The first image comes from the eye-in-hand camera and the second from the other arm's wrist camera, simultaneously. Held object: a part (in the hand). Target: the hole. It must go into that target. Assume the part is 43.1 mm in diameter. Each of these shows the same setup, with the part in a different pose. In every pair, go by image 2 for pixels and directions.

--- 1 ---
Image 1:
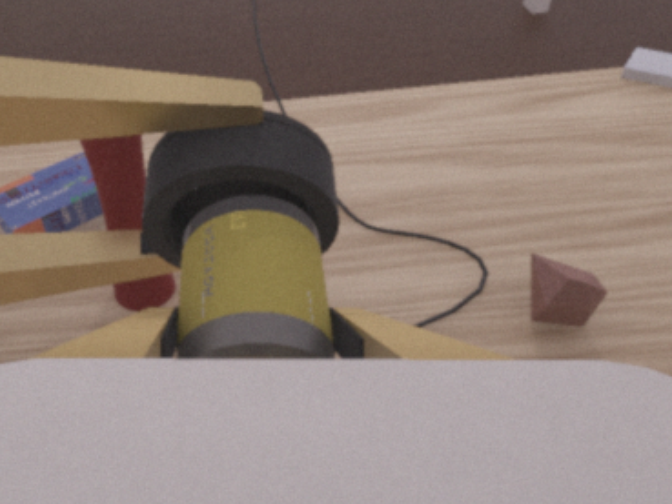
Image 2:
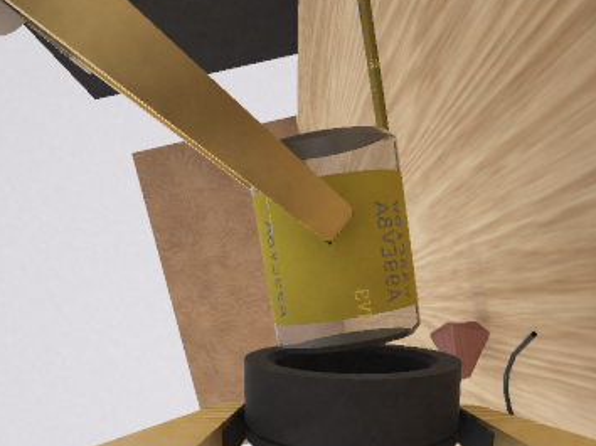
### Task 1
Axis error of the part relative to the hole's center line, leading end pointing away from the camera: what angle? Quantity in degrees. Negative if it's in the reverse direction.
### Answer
0
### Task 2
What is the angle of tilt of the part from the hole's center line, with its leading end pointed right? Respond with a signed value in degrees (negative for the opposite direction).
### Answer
10
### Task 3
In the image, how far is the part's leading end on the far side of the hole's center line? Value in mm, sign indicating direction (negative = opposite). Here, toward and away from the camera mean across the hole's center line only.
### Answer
3.3
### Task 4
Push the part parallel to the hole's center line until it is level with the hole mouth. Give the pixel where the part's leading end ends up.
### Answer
(349, 355)

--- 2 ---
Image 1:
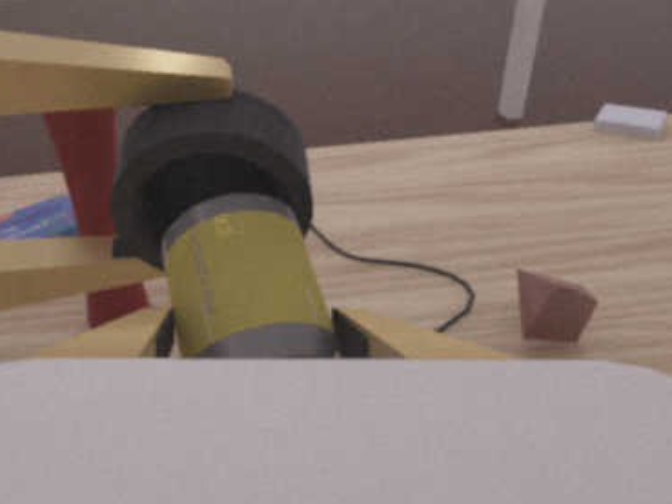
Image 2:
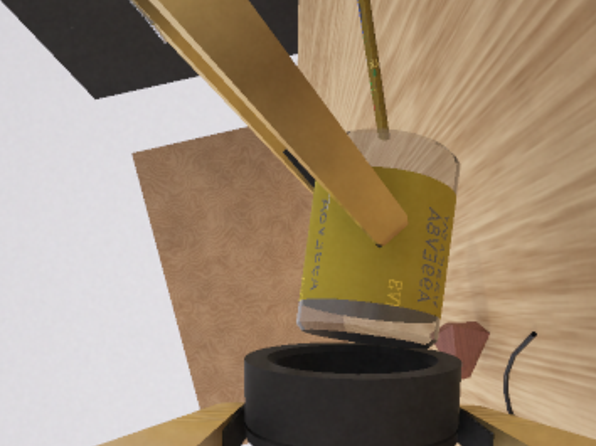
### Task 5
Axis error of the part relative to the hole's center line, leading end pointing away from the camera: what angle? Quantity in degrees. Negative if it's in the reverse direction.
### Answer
-12
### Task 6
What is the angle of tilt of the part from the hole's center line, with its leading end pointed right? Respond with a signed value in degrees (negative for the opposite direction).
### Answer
-6
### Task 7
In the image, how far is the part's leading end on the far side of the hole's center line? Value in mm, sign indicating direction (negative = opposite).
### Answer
5.5
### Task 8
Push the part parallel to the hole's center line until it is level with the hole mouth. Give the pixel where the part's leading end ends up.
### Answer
(365, 354)

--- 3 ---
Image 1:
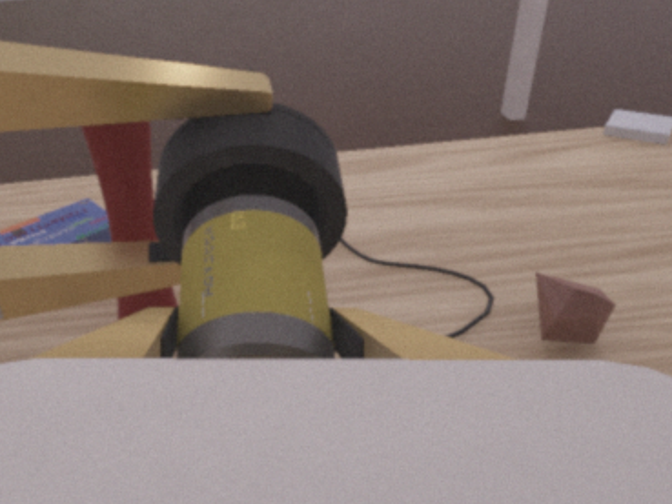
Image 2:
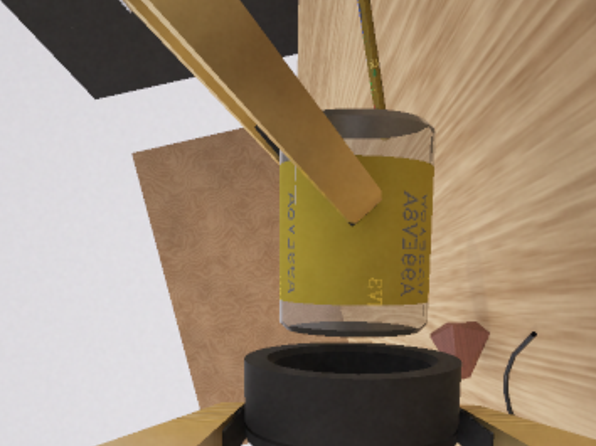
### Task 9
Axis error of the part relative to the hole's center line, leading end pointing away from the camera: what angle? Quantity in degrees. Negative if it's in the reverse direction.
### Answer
0
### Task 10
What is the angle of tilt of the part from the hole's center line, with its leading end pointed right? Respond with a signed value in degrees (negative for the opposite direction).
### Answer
0
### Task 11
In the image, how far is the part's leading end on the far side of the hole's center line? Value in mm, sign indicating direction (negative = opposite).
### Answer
0.0
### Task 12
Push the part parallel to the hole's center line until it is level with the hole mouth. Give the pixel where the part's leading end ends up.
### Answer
(352, 357)

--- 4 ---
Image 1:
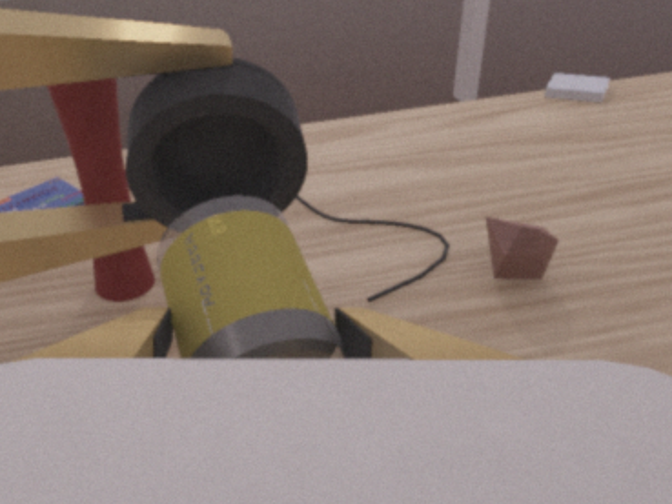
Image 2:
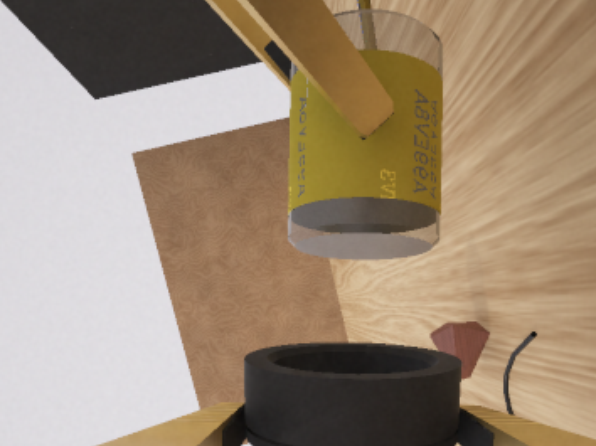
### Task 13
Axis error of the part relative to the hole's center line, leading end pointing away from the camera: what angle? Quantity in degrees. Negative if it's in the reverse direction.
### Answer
-10
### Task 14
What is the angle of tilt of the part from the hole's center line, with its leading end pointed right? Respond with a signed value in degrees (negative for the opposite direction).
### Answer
0
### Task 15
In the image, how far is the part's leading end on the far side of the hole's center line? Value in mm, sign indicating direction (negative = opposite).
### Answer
-0.6
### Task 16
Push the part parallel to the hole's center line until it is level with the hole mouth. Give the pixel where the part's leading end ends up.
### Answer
(360, 357)
